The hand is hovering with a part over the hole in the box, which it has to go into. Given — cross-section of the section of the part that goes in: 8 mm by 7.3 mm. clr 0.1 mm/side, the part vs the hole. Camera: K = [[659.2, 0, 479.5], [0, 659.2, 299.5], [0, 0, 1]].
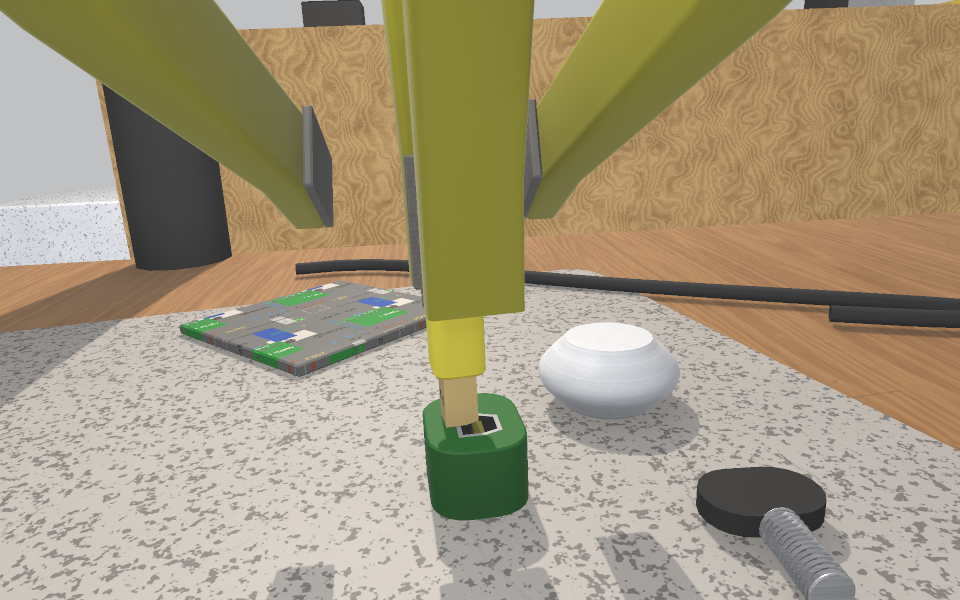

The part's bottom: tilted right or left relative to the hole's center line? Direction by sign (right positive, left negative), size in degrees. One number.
0
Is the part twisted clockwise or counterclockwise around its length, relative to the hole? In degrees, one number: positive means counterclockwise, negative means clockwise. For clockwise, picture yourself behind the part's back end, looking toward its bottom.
4
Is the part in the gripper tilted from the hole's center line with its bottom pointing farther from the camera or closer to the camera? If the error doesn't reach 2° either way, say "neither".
neither
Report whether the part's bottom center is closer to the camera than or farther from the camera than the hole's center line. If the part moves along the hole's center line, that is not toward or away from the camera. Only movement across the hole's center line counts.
Farther
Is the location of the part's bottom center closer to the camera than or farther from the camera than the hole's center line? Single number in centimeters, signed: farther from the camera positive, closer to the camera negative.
0.26
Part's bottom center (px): x=459, y=418
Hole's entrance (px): x=478, y=424
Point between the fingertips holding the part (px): x=462, y=294
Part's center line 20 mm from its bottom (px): x=454, y=332
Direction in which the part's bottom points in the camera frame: [0.04, 0.96, 0.28]
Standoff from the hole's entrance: 0.04 cm
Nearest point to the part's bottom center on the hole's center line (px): x=477, y=422
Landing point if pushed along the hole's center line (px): x=459, y=420
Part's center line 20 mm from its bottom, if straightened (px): x=454, y=332
